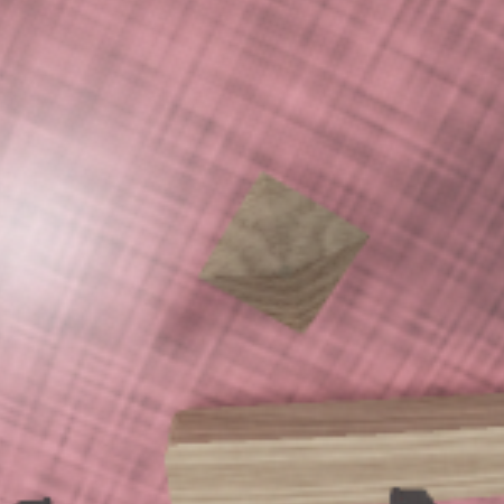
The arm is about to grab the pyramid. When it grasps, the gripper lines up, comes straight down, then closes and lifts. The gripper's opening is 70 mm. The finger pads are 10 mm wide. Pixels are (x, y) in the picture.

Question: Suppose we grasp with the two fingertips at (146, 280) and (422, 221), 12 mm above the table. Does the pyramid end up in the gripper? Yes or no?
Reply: No
